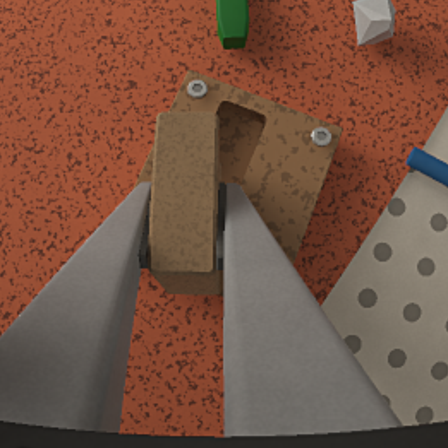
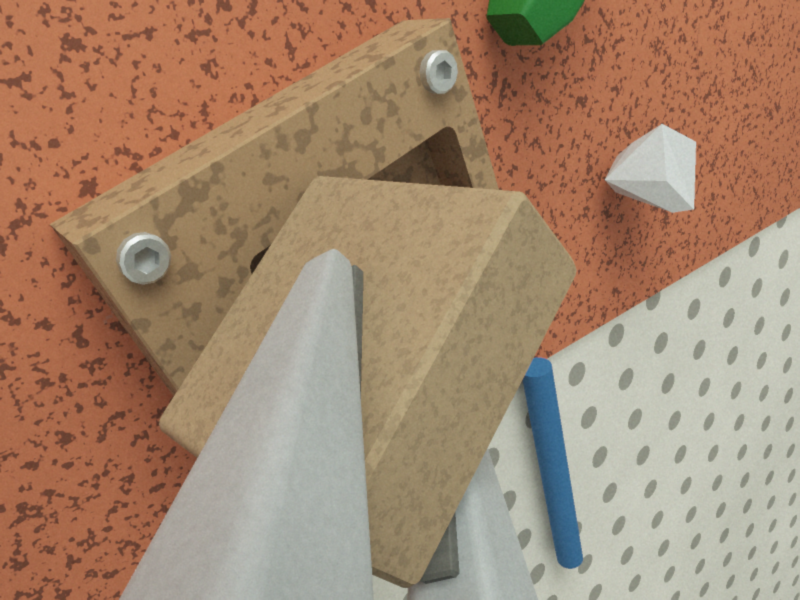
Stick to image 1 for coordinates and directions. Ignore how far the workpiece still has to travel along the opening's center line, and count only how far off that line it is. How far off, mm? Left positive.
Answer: 7.1 mm
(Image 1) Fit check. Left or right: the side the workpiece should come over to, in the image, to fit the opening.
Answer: Right
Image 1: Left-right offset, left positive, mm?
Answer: 7.1 mm
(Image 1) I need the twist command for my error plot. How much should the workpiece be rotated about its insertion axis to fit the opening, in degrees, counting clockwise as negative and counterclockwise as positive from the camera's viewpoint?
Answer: -22°
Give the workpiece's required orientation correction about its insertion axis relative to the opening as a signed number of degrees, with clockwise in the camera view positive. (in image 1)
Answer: 22°
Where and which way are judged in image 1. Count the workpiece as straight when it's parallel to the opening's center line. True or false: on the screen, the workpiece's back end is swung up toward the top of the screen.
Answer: True
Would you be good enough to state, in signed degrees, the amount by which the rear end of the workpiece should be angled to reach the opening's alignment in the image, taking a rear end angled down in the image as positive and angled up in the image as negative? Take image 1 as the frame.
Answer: +7°
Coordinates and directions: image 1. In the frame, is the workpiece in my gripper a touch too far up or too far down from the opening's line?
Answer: down
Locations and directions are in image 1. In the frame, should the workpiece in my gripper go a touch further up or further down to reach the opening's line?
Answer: up
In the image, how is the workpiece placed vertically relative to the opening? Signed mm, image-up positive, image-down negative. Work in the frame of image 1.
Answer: -19.1 mm
